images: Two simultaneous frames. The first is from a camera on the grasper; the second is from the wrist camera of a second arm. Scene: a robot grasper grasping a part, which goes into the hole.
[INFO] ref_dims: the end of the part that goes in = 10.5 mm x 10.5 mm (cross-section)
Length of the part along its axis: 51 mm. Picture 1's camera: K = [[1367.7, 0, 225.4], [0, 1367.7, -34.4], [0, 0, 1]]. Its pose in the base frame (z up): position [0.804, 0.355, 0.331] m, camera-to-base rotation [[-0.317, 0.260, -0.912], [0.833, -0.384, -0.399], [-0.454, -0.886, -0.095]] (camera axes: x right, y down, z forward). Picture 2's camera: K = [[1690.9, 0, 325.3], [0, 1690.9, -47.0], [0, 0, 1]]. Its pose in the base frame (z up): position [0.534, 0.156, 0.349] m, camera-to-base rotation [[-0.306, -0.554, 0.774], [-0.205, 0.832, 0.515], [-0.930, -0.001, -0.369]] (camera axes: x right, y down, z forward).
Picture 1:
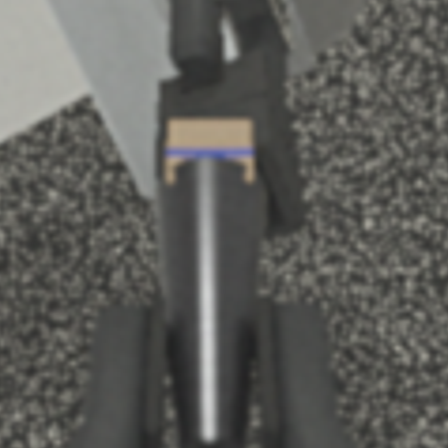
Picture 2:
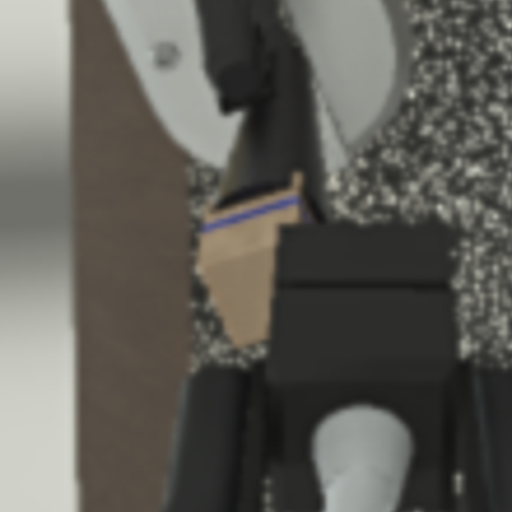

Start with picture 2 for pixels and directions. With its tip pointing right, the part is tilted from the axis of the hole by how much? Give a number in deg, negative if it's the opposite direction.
0
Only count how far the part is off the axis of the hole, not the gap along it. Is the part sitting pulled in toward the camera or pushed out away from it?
Pushed out away from the camera, 0.9 mm.
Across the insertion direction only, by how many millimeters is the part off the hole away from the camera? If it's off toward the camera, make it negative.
+0.9 mm
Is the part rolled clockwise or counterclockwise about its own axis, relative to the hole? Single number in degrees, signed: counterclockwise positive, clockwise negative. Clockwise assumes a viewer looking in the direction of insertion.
-20
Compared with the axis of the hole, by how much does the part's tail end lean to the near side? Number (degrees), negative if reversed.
0
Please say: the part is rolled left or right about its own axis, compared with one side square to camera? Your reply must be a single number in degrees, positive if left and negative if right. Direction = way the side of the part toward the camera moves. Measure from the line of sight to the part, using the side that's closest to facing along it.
26
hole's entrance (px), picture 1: (231, 204)
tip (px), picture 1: (209, 151)
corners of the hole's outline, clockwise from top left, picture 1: (174, 184), (258, 159), (287, 224), (205, 248)
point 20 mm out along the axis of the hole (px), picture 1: (234, 309)
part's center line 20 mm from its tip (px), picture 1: (210, 254)
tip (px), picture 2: (264, 294)
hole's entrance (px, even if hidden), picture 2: (362, 292)
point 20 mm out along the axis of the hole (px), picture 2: (362, 191)
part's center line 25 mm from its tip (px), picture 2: (276, 171)
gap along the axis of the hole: 0.3 mm
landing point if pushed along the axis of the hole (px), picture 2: (264, 296)
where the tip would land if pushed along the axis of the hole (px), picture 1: (209, 150)
